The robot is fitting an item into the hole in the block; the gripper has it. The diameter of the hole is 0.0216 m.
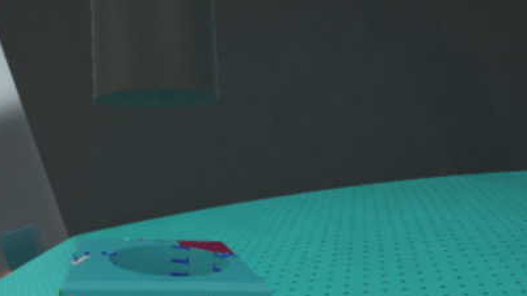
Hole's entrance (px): [169, 258]
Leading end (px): [156, 99]
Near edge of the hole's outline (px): [169, 276]
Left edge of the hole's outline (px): [108, 256]
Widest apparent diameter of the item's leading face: 123 px
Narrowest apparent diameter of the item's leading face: 19 px
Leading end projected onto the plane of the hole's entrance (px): [153, 258]
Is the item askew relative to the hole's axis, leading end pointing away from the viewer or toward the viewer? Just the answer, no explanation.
Toward
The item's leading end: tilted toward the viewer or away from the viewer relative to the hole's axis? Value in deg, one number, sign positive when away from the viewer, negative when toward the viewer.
-2.9
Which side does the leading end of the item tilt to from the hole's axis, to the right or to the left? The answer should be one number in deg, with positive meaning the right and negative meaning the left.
+2.0
